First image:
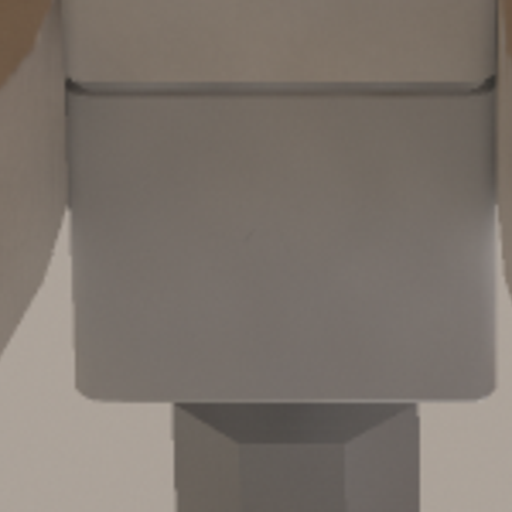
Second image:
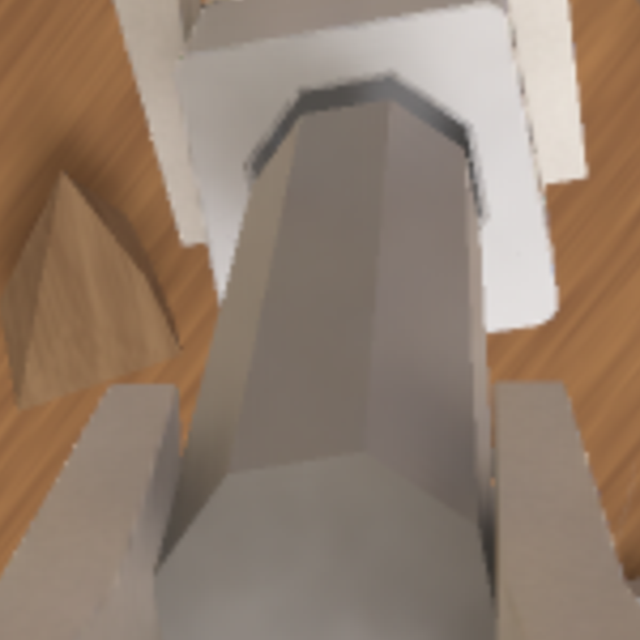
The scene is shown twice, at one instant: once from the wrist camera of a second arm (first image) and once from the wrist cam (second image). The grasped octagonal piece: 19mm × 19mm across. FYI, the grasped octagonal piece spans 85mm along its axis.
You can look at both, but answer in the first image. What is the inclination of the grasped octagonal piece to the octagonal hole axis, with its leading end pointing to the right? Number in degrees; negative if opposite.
0
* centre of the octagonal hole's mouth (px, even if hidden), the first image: (294, 298)
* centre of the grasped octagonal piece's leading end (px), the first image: (297, 375)
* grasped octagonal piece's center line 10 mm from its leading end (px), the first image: (300, 490)
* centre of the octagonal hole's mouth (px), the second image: (366, 190)
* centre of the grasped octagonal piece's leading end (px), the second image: (366, 210)
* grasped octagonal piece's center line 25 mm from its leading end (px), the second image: (357, 297)
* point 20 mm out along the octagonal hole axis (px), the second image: (358, 255)
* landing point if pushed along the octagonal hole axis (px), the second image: (368, 190)
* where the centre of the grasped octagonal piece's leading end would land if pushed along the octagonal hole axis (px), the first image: (296, 298)
